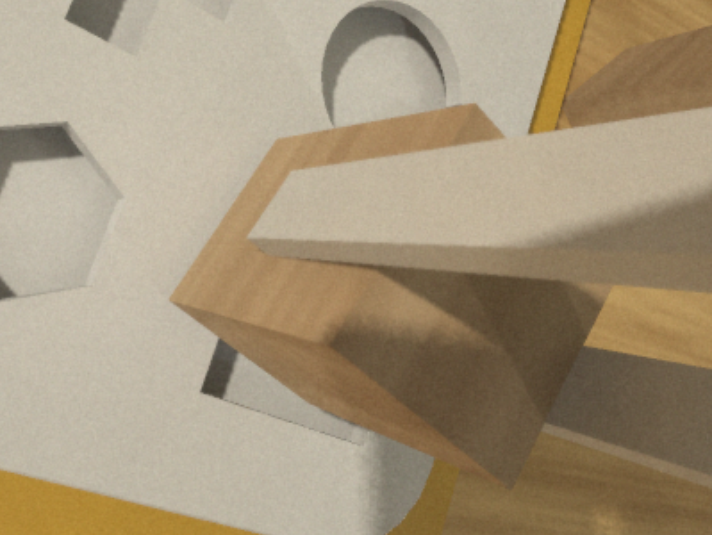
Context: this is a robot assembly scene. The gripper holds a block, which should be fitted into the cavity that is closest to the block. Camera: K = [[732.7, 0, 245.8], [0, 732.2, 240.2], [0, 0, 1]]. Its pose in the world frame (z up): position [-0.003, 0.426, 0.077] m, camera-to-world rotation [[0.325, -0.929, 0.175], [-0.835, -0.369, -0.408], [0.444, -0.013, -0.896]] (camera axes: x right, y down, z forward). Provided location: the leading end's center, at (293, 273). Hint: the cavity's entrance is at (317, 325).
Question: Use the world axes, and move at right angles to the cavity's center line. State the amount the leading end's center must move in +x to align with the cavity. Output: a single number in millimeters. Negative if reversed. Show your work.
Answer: Move down in the image ≈ 7.2 mm, along [-0.97, -0.24, 0.00]
Move away from the camera ≈ 5.7 mm, along [0.24, -0.97, 0.00]
x: 7.2 × -0.97 + 5.7 × 0.24 = -5.6 mm
=> -5.6

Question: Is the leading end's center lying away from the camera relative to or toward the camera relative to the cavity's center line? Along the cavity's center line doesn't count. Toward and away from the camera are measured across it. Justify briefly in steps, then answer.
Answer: Leading end at (293, 273), cavity at (317, 325)
Gap along the axis ≈ 1.1 mm
Pushed straight in, it lands at (289, 273)
Its miss has a component of 33.5 px toward the camera
Scale that way ≈ 5.82 px/mm
Offset = 33.5 / 5.82 = 5.8 mm
=> Toward

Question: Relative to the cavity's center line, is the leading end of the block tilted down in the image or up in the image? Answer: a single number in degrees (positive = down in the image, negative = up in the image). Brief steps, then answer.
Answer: Leading end at (293, 273)
30 mm back along its center line: (435, 293)
If it were straight, that would be at (431, 281)
The difference has a component of 11.8 px down in the image
At about 9.21 px/mm, that's 11.8 / 9.21 = 1.3 mm
Its back end leans asin(1.3 / 30) = 2° that way, so its leading end points up in the image
=> -2

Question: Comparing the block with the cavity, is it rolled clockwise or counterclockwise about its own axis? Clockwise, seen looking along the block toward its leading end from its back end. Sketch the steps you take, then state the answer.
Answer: Across its leading end, its midline runs from (242, 354) to (340, 197)
Matched to the cavity, that would run from (260, 364) to (324, 186)
So it's rolled about 14° clockwise
=> Clockwise

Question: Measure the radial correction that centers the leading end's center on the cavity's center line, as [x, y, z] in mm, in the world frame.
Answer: [-5.6, -7.3, 0.0]

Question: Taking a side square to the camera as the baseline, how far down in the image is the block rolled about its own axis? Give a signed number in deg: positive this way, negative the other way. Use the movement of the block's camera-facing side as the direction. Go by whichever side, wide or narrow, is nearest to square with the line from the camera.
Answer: -28

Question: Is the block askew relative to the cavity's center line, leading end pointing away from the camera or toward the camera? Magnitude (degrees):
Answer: 1° toward

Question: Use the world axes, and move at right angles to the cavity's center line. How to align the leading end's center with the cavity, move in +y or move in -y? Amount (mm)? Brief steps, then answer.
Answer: Move down in the image ≈ 7.2 mm, along [-0.97, -0.24, 0.00]
Move away from the camera ≈ 5.7 mm, along [0.24, -0.97, 0.00]
y: 7.2 × -0.24 + 5.7 × -0.97 = -7.3 mm
=> 7.3 mm -y
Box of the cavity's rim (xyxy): [199, 197, 417, 446]
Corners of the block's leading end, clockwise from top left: (276, 138), (398, 251), (308, 403), (168, 299)
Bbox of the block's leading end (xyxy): [168, 138, 398, 403]
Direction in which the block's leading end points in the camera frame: [-0.46, -0.03, 0.89]
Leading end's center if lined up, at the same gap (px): (321, 326)
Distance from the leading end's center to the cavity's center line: 9.2 mm
